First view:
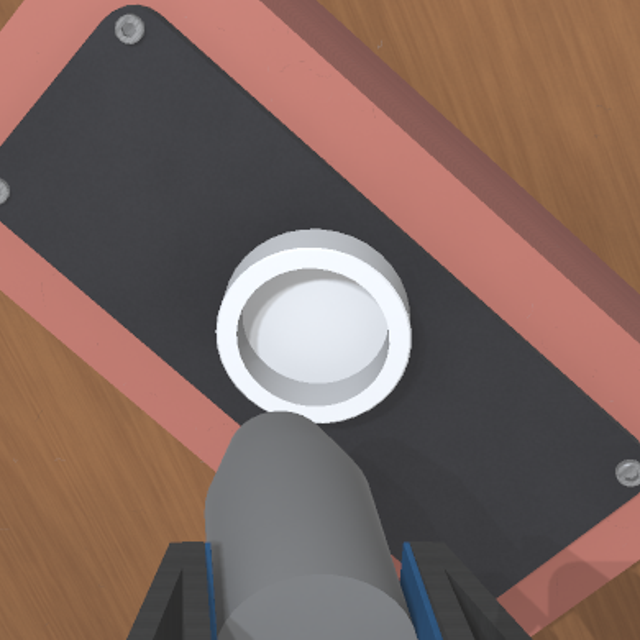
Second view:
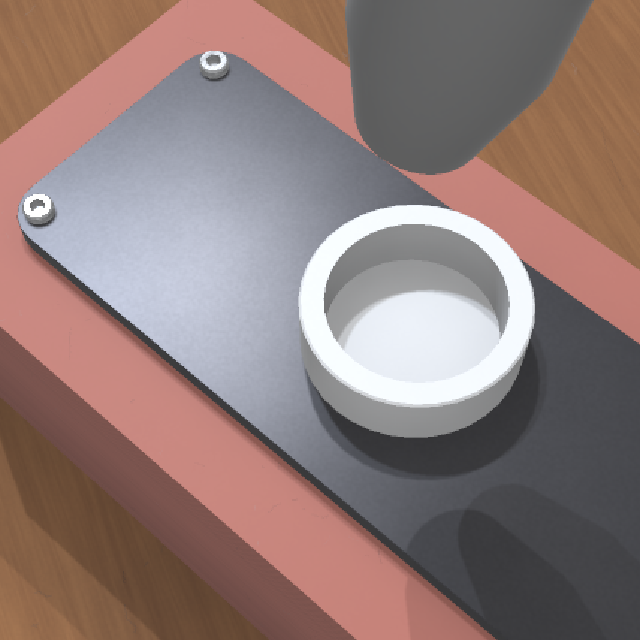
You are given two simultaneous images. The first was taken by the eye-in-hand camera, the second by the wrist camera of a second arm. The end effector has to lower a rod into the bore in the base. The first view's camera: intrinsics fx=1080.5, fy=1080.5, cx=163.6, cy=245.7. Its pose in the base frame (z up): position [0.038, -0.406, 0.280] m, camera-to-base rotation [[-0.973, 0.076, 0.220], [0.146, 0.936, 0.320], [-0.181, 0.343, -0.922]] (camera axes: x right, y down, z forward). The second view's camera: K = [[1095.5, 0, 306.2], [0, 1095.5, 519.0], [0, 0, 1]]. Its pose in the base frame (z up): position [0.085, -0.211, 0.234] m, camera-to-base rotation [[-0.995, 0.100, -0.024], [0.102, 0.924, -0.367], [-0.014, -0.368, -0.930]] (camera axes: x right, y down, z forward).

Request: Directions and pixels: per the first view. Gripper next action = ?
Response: Swing the rod's back end 10° left, pivoting on its tip. Move the rod 3.0 mm right. Then guide it straight in.
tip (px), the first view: (278, 456)
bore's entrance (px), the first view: (312, 339)
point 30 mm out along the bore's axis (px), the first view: (303, 408)
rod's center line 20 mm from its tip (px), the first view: (291, 526)
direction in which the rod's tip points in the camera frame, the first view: [0.00, -0.35, 0.94]
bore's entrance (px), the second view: (416, 300)
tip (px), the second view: (419, 119)
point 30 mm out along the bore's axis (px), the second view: (433, 186)
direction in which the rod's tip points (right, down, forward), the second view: [-0.17, 0.35, 0.92]
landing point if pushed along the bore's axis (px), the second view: (397, 307)
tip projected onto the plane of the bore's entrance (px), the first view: (296, 343)
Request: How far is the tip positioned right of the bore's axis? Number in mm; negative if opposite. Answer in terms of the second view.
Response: -3.0
